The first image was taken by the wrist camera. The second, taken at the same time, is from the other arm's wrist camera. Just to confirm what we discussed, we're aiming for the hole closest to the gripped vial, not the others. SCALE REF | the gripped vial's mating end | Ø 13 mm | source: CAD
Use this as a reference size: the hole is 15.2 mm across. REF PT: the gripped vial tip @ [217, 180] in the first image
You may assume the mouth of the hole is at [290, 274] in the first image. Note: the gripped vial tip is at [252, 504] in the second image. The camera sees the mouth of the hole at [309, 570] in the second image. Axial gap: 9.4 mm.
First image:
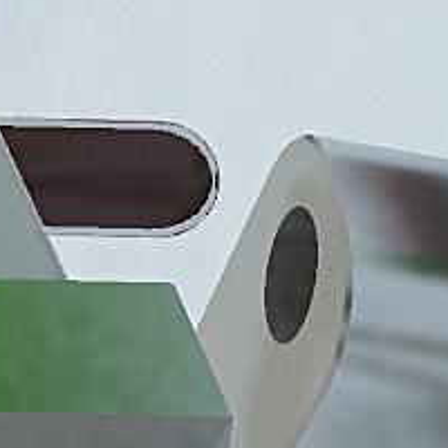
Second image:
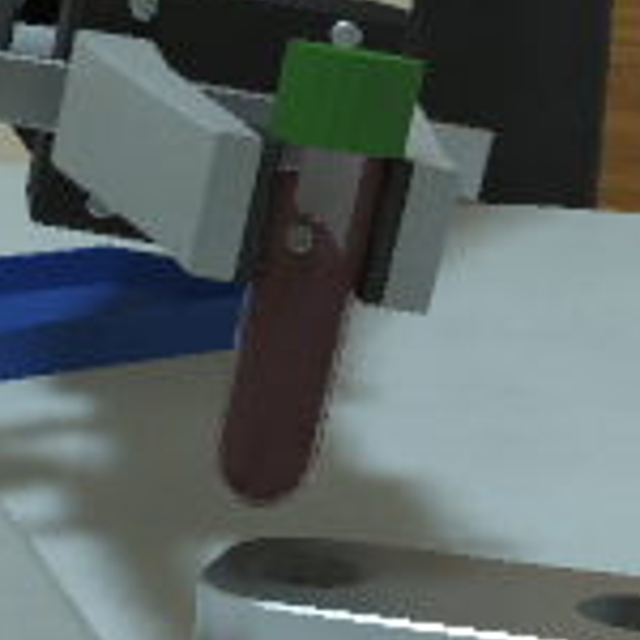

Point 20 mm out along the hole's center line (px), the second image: [319, 418]
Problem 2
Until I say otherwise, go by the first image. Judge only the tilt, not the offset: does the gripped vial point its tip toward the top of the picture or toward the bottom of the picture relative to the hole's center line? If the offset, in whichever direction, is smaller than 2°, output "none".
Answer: Up
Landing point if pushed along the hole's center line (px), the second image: [248, 576]
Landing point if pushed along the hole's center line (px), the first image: [300, 195]
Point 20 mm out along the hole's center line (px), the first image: [111, 244]
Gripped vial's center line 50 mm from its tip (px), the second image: [342, 112]
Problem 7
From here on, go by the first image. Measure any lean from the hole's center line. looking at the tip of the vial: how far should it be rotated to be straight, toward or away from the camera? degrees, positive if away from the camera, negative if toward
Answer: +3°
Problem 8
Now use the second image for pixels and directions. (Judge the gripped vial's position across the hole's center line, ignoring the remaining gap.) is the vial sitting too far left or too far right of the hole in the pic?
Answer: too far left
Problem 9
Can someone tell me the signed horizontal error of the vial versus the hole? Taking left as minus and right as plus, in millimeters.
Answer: -8 mm
